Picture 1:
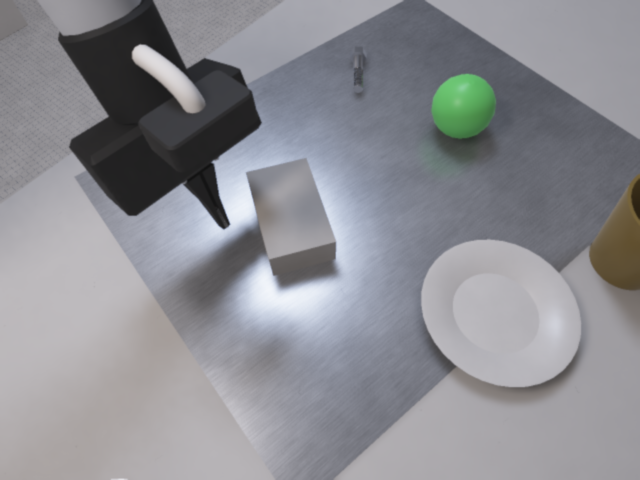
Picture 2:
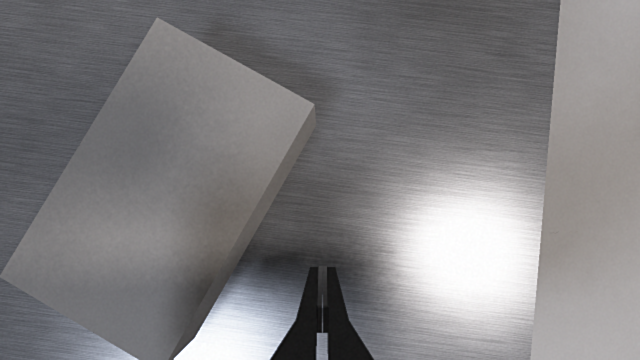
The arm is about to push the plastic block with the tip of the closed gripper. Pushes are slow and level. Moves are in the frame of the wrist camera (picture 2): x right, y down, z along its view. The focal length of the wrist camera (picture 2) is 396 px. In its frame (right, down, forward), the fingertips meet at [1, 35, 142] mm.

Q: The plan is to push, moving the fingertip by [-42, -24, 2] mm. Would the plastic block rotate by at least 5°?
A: No

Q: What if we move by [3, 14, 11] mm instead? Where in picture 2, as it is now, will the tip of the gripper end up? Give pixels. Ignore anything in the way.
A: [330, 307]

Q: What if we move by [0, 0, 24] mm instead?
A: [322, 263]

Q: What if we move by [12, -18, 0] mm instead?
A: [357, 227]

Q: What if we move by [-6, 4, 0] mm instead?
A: [305, 288]

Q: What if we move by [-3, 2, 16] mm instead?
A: [315, 272]
